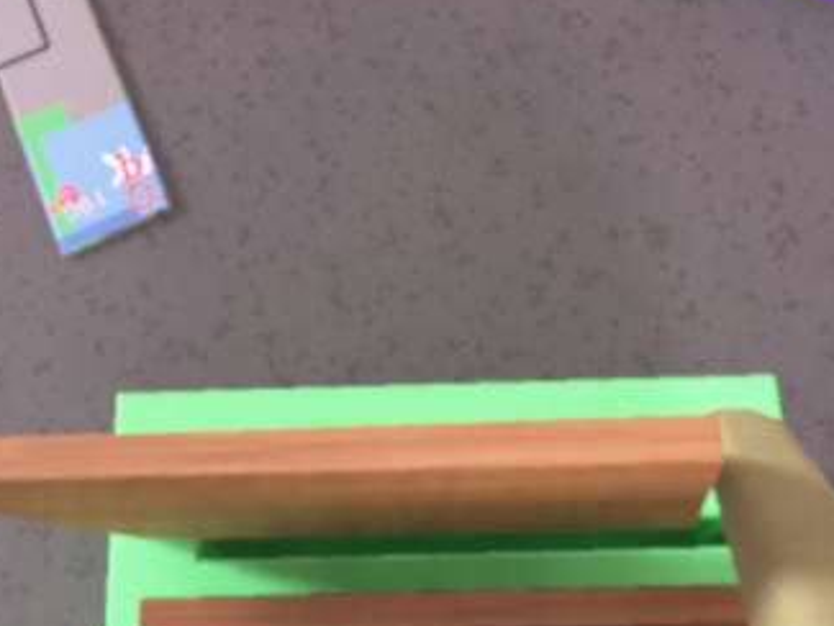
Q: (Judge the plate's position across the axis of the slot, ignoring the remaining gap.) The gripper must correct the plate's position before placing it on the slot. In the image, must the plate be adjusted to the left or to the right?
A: To the right

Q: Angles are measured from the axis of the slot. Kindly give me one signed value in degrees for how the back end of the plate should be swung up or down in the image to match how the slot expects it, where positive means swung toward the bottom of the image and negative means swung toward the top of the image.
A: -4°

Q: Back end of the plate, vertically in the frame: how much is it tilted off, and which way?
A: 4°, down

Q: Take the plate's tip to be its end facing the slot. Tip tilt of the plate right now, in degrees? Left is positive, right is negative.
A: -8°

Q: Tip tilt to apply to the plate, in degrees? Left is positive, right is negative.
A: +8°

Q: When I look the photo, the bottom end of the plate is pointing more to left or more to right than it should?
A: right

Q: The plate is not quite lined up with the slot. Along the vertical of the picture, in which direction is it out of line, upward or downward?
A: Upward

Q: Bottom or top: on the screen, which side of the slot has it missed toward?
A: top

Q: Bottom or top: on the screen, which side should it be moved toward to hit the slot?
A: bottom
